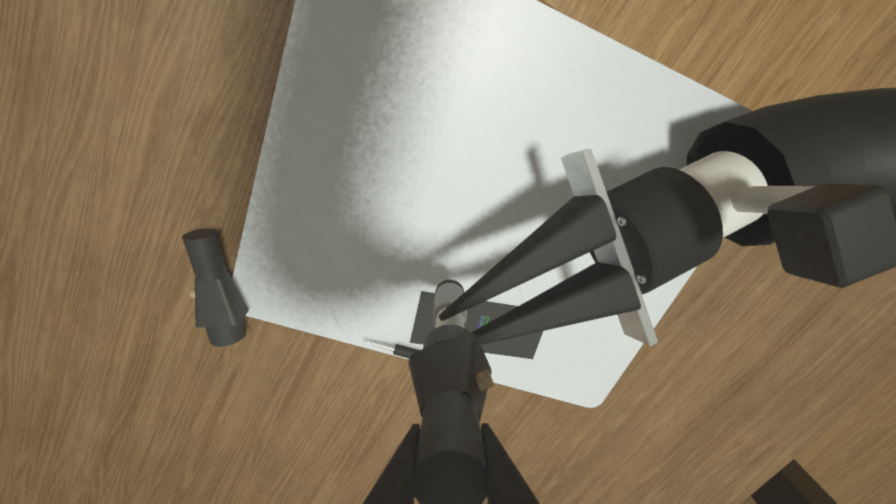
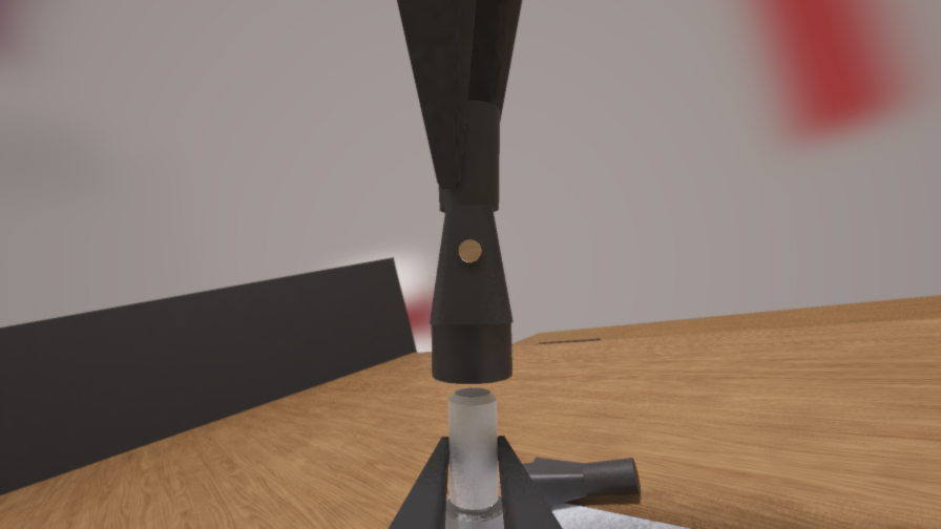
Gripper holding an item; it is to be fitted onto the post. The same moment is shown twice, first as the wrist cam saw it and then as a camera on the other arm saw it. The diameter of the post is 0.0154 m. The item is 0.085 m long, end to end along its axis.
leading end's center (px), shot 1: [449, 349]
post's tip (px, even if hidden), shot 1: [449, 344]
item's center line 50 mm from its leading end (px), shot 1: [450, 410]
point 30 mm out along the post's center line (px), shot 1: [450, 375]
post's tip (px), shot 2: [472, 392]
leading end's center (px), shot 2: [472, 375]
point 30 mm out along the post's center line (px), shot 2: [470, 297]
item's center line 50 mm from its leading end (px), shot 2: [469, 219]
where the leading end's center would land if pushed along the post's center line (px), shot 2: [472, 392]
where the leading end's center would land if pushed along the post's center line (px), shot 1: [449, 344]
